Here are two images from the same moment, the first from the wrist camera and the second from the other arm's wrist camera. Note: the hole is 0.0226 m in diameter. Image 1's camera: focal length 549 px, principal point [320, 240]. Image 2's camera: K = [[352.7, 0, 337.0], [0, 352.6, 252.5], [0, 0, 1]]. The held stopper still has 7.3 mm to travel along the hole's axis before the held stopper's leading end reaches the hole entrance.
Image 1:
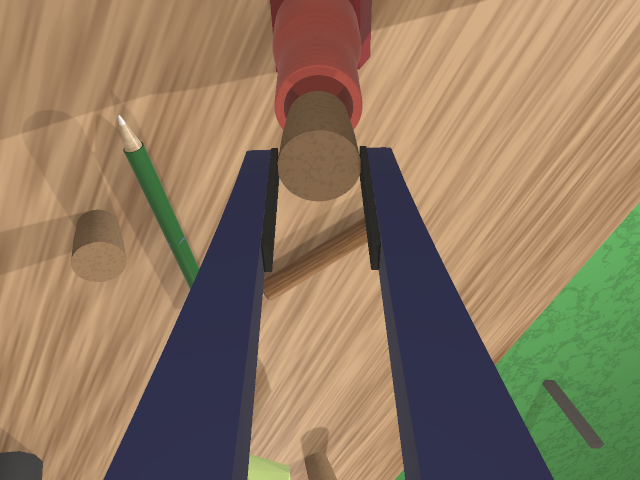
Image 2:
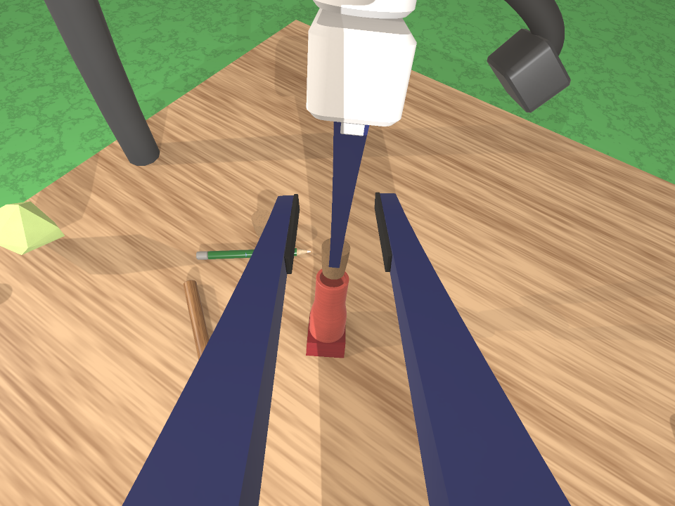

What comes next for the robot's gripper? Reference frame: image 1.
It's lined up and straight, so guide it straight in.
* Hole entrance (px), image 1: [318, 108]
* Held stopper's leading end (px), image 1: [317, 119]
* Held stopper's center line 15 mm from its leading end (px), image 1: [318, 143]
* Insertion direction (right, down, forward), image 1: [-0.01, -0.65, 0.76]
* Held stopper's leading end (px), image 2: [333, 271]
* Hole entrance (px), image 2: [332, 277]
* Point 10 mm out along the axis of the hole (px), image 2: [333, 269]
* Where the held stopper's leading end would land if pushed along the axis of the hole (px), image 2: [332, 277]
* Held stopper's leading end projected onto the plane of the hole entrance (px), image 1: [317, 108]
